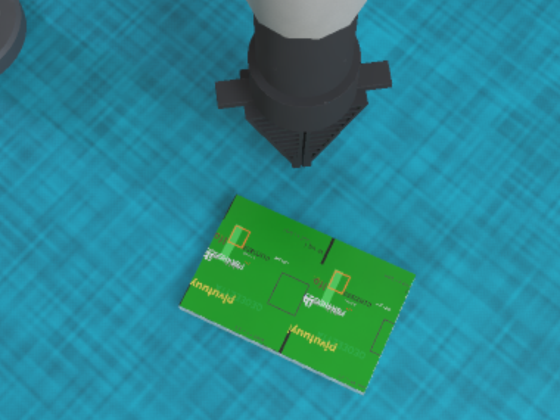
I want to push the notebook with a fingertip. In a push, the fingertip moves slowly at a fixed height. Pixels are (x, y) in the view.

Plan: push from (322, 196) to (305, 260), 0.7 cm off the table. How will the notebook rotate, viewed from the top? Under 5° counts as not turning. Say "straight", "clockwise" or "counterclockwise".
straight
